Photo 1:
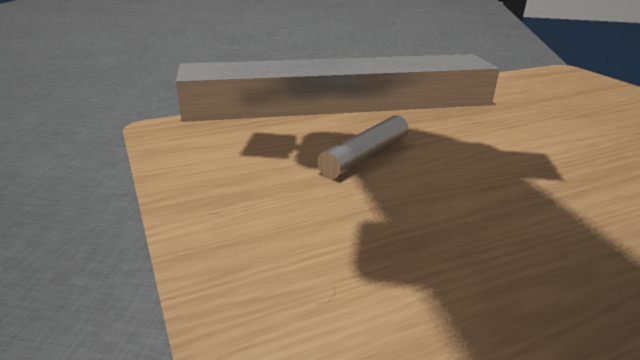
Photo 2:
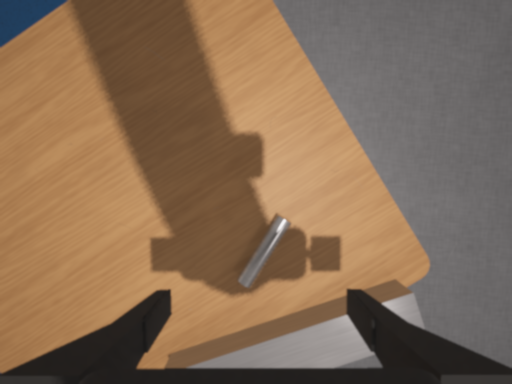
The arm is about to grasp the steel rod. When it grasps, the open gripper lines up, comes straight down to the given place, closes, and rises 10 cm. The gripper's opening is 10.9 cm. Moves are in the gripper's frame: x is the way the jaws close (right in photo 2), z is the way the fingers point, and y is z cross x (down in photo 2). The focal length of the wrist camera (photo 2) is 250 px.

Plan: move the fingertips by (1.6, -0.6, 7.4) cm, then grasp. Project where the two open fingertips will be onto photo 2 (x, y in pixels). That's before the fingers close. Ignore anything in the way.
(216, 255) and (335, 254)

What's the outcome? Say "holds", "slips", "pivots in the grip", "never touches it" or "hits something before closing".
never touches it
